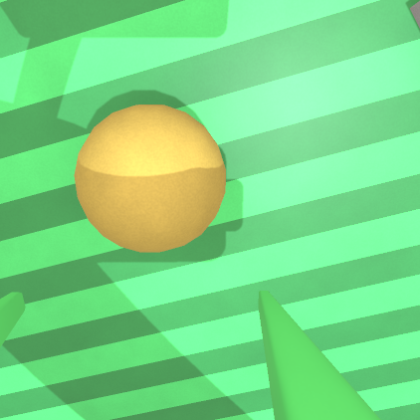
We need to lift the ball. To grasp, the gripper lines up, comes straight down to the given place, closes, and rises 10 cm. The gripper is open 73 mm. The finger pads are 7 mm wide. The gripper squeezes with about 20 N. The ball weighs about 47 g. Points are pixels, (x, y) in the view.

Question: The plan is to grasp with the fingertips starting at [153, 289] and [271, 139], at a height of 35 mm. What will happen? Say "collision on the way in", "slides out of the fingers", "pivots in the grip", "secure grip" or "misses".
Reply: slides out of the fingers
